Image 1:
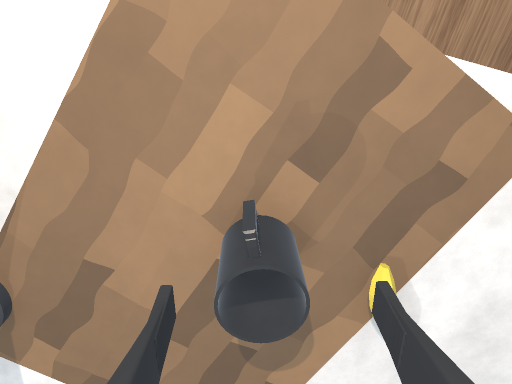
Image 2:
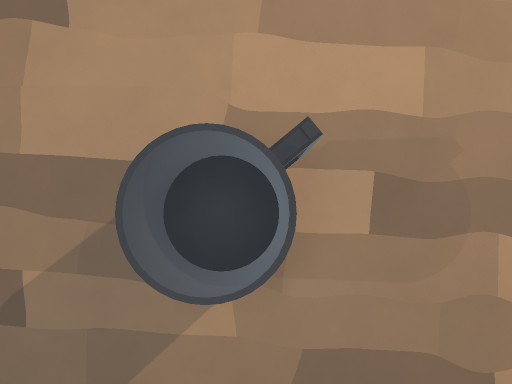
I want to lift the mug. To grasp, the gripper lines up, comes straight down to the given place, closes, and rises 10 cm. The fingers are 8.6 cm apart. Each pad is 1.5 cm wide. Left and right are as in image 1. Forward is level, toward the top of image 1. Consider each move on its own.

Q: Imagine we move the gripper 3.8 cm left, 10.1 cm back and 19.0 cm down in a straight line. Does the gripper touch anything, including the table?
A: Yes.

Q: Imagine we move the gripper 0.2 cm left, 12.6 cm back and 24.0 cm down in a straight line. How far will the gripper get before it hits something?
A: About 20.4 cm

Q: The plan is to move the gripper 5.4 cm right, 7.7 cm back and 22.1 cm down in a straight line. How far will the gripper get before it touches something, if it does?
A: About 15.9 cm

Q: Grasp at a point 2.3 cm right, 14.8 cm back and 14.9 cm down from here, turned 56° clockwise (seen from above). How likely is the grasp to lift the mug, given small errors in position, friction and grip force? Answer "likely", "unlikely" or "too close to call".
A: too close to call

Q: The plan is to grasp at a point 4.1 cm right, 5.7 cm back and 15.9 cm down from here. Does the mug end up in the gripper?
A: No

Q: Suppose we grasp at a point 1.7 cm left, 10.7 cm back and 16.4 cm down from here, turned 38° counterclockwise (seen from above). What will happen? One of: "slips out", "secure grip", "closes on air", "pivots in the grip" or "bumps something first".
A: bumps something first

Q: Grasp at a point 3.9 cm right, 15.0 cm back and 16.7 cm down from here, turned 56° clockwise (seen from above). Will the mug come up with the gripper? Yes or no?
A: Yes

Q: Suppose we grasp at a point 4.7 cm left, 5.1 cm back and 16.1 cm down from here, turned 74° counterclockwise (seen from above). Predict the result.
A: The fingers miss it, and close on air.
